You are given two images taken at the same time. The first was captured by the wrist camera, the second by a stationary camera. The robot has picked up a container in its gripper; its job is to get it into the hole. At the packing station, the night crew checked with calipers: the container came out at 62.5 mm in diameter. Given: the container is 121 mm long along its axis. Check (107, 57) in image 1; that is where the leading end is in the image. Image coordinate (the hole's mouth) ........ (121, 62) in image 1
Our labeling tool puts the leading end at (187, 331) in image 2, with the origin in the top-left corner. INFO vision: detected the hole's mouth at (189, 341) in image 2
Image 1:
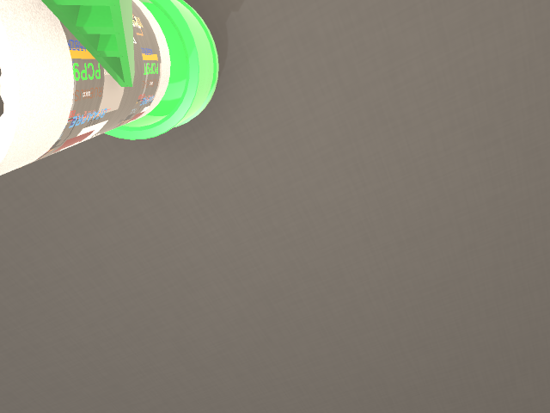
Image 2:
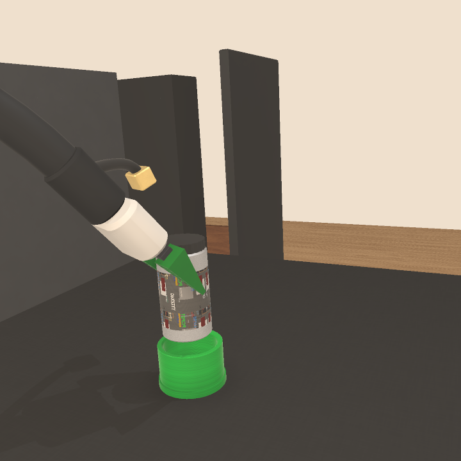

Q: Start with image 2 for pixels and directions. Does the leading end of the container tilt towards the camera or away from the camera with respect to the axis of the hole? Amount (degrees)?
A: towards, 0.2 degrees
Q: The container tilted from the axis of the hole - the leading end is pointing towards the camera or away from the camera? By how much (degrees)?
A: towards, 0.2 degrees
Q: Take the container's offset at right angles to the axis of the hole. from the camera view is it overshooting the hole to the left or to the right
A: to the left
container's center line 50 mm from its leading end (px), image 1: (41, 55)
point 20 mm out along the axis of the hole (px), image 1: (103, 62)
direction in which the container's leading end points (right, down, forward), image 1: [0.00, -0.40, 0.92]
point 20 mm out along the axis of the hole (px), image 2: (188, 327)
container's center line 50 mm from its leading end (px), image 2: (184, 294)
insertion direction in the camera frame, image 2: [0.05, 0.97, 0.23]
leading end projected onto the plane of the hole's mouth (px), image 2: (188, 342)
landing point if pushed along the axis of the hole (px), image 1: (120, 57)
